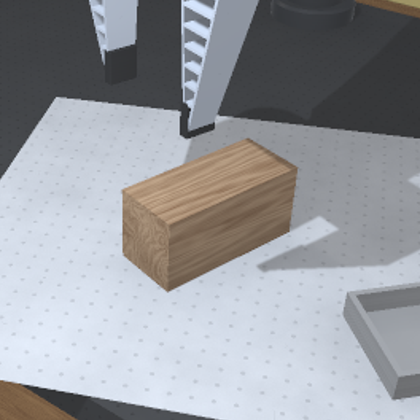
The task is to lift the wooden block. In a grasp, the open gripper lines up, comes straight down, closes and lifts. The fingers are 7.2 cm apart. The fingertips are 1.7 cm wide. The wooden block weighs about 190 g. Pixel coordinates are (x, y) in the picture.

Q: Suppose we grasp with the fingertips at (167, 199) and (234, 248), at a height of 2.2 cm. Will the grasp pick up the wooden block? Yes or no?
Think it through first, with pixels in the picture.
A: Way in: clear.
The fingers overlap it by 3.3 cm from their tips.
Width at the pads: 4.9 cm
Once gripped, the pads press on it head-on.
Weight: about 190 g
Center of mass: (209, 211), 0.9 cm horizontally from the middle of where it's gripped
The pads can hold that.
Answer: Yes
